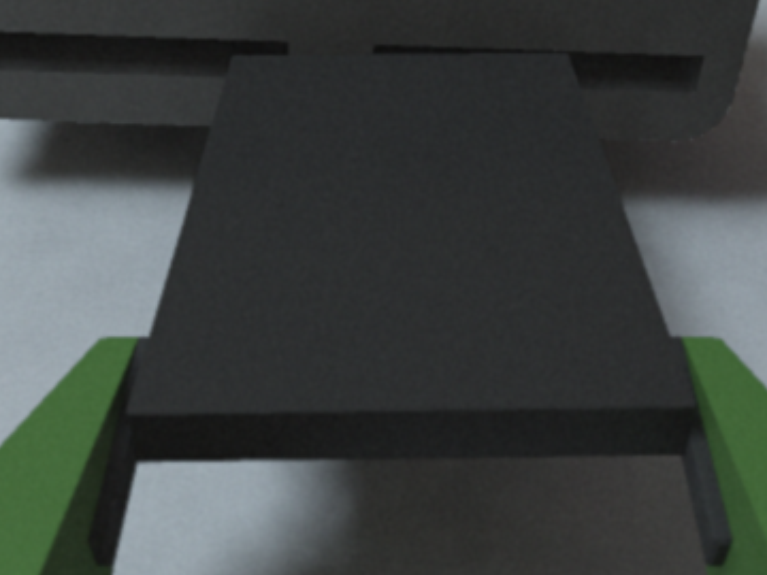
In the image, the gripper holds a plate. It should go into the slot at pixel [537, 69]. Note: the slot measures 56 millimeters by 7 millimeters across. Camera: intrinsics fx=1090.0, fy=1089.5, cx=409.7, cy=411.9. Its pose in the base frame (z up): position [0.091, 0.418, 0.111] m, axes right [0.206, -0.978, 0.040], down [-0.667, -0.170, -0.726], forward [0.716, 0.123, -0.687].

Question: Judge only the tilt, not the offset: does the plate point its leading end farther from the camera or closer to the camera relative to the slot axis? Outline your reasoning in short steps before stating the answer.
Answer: Leading end at (400, 73)
50 mm back along its center line: (404, 215)
If it were straight, that would be at (400, 244)
The difference has a component of 27.1 px closer to the camera
At about 6.32 px/mm, that's 27.1 / 6.32 = 4.3 mm
Its tail end leans asin(4.3 / 50) = 5° that way, so its leading end points farther from the camera
Answer: Farther
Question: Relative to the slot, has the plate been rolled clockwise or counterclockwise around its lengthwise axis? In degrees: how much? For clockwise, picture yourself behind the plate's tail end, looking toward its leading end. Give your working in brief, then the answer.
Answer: Across its leading end, its midline runs from (234, 74) to (565, 71)
Matched to the slot, that would run from (233, 68) to (564, 78)
So it's rolled about 2° counterclockwise
Answer: 2 deg counterclockwise
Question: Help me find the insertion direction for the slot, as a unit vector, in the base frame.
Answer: [0.98, 0.21, 0.00]
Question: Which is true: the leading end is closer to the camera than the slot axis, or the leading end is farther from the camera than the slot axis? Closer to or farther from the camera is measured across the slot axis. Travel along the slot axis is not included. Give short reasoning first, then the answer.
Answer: Leading end at (400, 73), slot at (537, 69)
Gap along the axis ≈ 2.8 mm
Pushed straight in, it lands at (400, 65)
Its miss has a component of 21.2 px closer to the camera
Scale that way ≈ 5.52 px/mm
Offset = 21.2 / 5.52 = 3.8 mm
Answer: Closer
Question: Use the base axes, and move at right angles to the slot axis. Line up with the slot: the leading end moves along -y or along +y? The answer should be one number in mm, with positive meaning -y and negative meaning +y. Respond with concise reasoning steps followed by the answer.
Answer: Move right ≈ 23.1 mm, along [0.21, -0.96, 0.17]
Move farther from the camera ≈ 3.8 mm, along [0.04, -0.17, -0.99]
y: 23.1 × -0.96 + 3.8 × -0.17 = -22.8 mm
Answer: 22.8
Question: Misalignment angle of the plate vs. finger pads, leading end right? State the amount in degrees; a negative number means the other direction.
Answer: -1
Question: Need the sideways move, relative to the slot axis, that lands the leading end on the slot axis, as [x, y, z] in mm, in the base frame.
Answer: [5.0, -22.8, 0.1]
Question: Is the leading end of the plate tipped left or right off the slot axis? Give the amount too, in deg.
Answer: 1 deg left
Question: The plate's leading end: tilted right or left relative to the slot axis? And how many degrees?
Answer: 1 deg left
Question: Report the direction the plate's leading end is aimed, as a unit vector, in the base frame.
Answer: [0.97, 0.22, -0.09]
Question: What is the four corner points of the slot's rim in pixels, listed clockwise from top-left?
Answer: (373, 44), (704, 55), (695, 94), (372, 83)
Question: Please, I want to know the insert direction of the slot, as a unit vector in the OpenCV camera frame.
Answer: [-0.01, -0.69, 0.73]
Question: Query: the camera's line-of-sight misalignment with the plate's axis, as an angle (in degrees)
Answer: 21
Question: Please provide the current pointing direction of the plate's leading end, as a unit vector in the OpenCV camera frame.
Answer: [-0.02, -0.62, 0.78]
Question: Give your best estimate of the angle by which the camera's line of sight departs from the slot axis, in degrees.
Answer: 27
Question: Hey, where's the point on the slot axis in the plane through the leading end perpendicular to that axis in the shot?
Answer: (538, 77)
